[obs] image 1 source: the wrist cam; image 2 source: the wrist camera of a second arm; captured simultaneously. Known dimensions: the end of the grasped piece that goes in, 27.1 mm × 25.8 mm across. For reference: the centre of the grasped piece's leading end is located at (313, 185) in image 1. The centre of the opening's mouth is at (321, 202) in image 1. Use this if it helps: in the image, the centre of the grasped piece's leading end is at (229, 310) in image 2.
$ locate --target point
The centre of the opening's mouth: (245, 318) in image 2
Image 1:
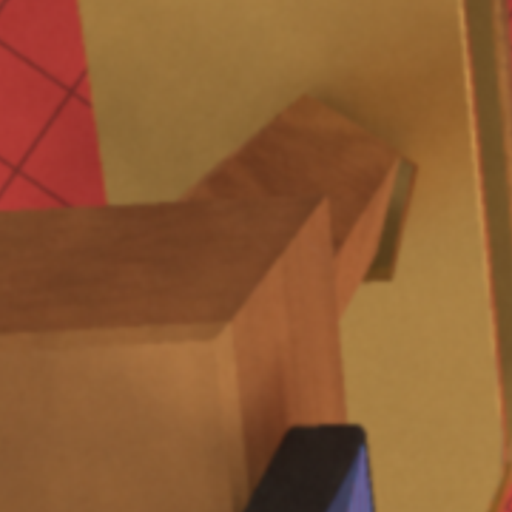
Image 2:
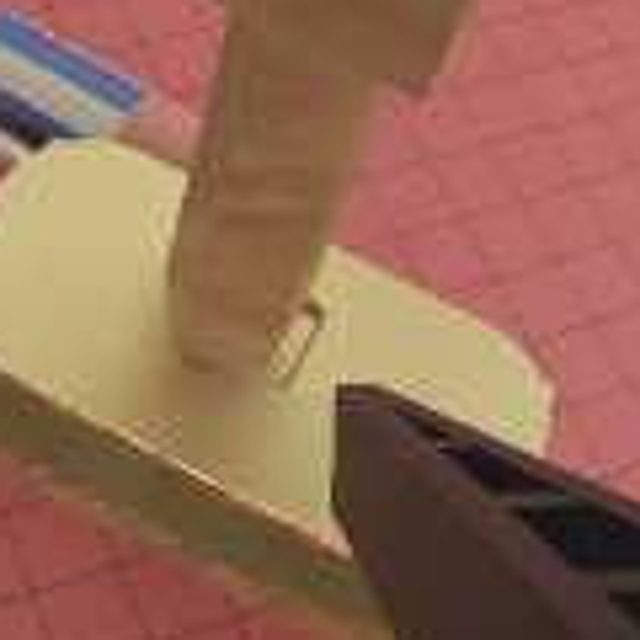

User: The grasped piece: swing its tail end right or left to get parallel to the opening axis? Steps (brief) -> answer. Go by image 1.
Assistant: Leading end at (313, 185)
50 mm back along its center line: (233, 284)
If it were straight, that would be at (206, 286)
The difference has a component of 26.3 px right
At about 8.36 px/mm, that's 26.3 / 8.36 = 3.1 mm
Its tail end leans asin(3.1 / 50) = 4° that way, so its leading end points left
So: Left
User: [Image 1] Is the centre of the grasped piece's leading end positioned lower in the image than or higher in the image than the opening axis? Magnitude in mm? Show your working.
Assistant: Leading end at (313, 185), opening at (321, 202)
Gap along the axis ≈ 1.0 mm
Pushed straight in, it lands at (315, 183)
Its miss has a component of 19.7 px toward the top of the picture
Scale that way ≈ 6.36 px/mm
Offset = 19.7 / 6.36 = 3.1 mm
So: Higher, 3.1 mm
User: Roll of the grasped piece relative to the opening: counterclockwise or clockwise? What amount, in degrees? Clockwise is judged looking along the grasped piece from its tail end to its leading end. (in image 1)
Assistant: Clockwise, 1°
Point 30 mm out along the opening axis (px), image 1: (265, 260)
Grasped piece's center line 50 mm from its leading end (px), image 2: (287, 135)
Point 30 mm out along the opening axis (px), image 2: (274, 229)
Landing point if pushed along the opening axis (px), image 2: (228, 313)
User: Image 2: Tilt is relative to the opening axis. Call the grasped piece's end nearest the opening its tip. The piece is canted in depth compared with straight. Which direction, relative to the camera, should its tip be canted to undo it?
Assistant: Away from the camera
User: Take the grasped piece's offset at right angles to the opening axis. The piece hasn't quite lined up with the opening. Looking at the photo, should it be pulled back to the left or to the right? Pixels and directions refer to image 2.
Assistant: It should be pulled back to the right.
